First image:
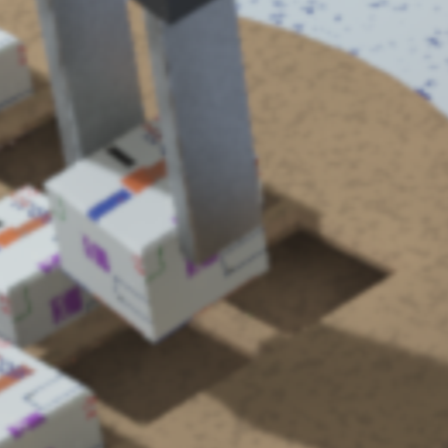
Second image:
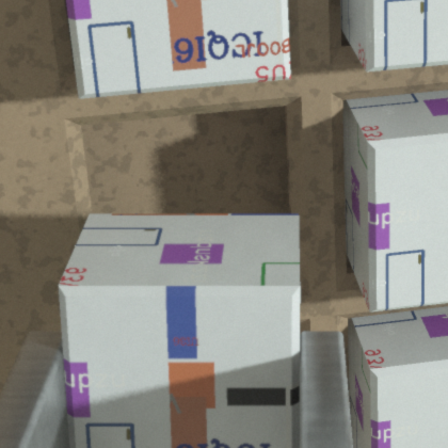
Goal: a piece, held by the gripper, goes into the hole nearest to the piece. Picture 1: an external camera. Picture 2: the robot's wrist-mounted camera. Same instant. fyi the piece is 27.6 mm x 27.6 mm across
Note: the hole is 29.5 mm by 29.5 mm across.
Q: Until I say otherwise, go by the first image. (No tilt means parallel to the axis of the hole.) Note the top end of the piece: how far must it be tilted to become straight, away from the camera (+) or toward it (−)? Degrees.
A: 11°
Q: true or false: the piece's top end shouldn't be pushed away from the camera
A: false
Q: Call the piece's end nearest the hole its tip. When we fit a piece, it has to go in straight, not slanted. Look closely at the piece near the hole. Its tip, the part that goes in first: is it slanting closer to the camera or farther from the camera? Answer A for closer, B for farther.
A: B
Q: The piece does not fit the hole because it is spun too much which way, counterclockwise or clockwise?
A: clockwise
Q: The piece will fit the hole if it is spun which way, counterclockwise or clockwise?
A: counterclockwise
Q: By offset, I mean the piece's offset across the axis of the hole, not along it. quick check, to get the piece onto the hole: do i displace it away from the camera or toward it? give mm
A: toward the camera, 2 mm
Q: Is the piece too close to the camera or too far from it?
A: Too far
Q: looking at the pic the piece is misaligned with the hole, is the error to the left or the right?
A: to the right
